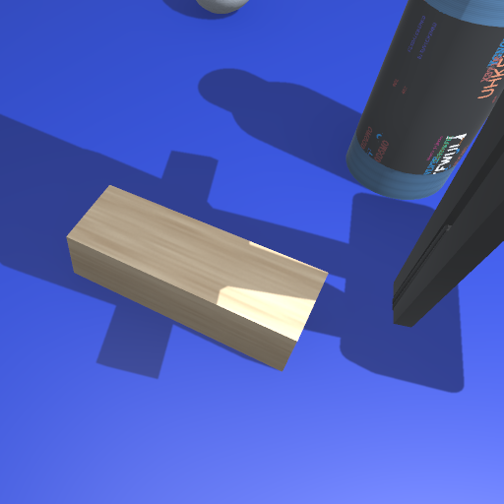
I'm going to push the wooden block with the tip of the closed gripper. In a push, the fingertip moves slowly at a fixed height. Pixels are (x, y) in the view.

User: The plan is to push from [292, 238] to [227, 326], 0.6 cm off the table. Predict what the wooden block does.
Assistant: It slides, and turns clockwise by about 40° (seen from above).
